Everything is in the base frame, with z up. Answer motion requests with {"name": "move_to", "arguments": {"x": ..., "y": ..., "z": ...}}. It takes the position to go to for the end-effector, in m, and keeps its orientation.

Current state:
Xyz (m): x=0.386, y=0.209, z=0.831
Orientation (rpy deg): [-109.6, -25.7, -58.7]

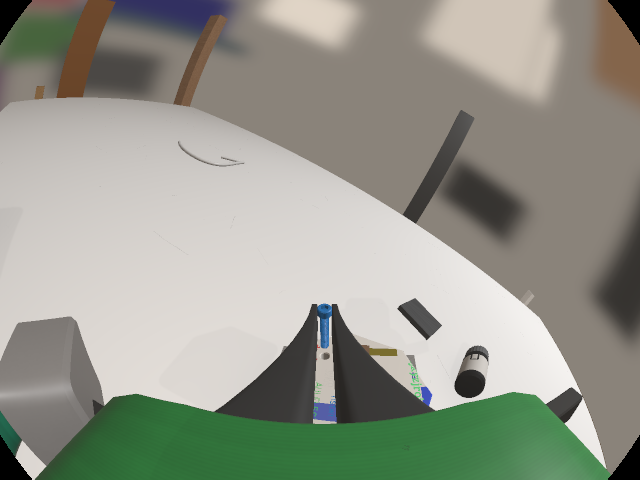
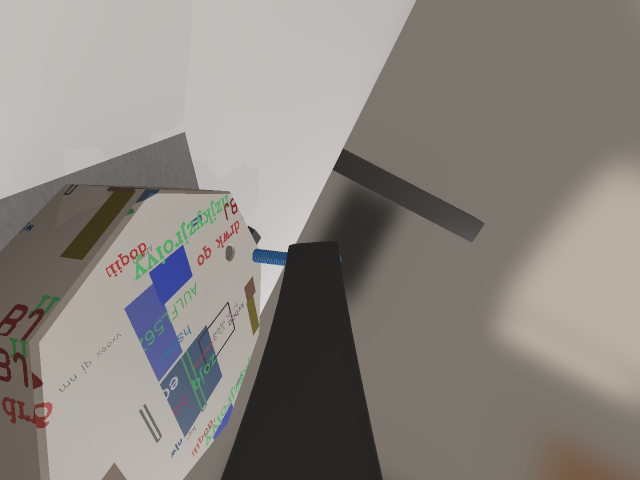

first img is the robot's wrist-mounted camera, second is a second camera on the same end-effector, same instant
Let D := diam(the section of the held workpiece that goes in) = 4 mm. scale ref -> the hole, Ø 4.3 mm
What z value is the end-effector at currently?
0.831

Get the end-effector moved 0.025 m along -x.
{"name": "move_to", "arguments": {"x": 0.361, "y": 0.209, "z": 0.831}}
